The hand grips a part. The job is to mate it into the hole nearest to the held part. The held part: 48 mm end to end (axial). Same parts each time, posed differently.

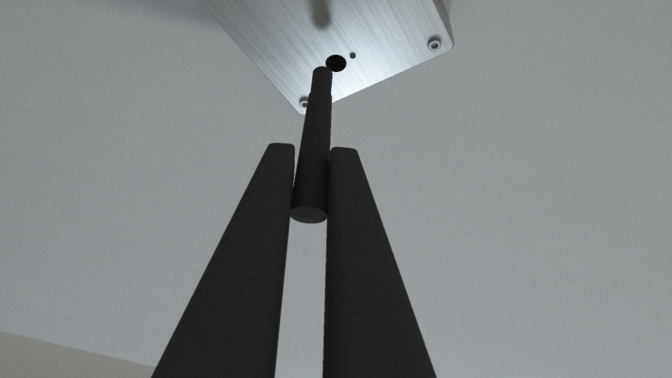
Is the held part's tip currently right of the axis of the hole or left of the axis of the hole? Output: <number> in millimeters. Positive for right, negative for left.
-4
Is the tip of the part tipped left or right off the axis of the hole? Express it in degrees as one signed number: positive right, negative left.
1

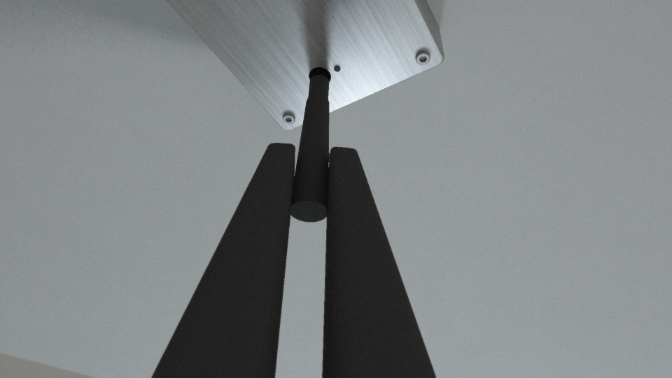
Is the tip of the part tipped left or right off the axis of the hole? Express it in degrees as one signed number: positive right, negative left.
-2

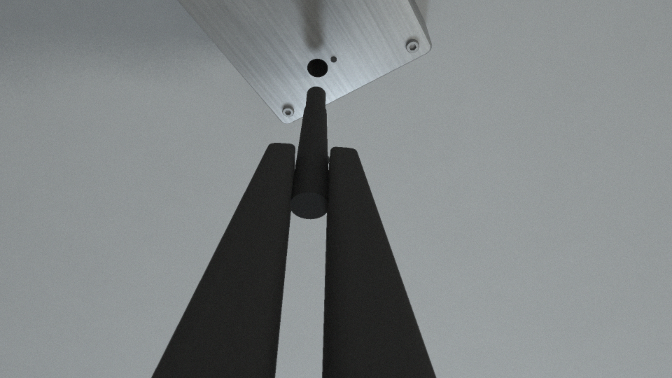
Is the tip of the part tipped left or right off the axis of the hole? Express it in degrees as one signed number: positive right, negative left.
0

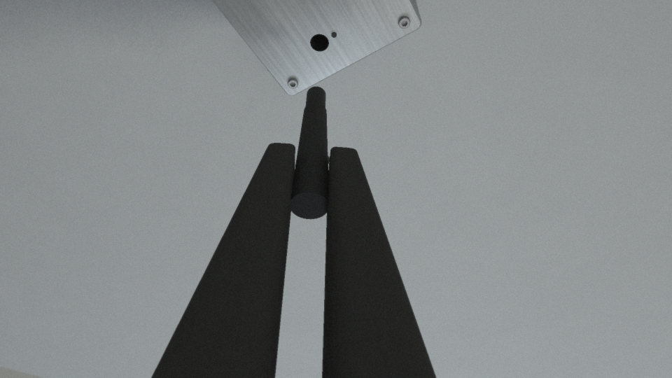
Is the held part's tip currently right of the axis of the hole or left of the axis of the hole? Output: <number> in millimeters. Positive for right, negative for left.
0
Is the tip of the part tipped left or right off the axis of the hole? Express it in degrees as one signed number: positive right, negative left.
0

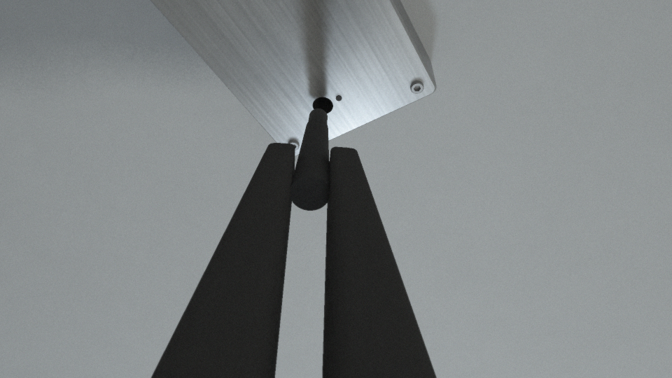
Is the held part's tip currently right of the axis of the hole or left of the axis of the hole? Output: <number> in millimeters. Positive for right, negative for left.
-1

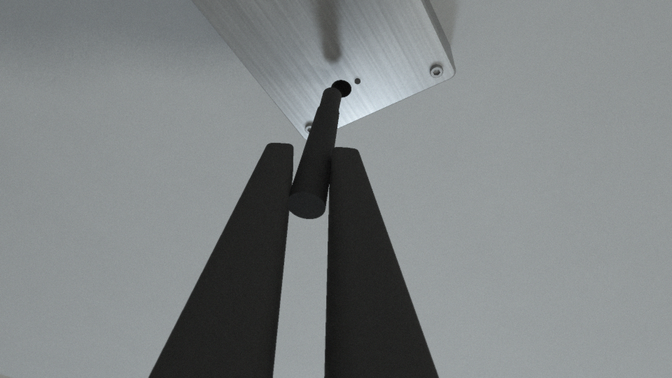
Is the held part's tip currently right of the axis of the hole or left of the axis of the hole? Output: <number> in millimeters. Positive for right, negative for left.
-3
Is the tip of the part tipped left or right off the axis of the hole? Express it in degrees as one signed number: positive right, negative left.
4

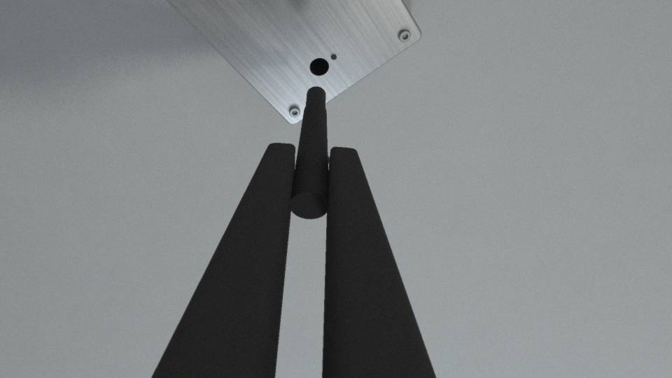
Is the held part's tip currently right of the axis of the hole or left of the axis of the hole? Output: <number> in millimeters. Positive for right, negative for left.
-3
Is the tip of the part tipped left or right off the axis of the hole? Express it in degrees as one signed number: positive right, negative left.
8

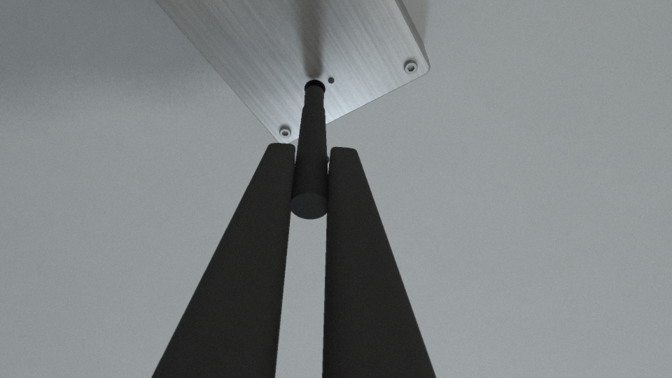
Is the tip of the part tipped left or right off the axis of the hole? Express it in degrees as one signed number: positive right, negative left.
-1
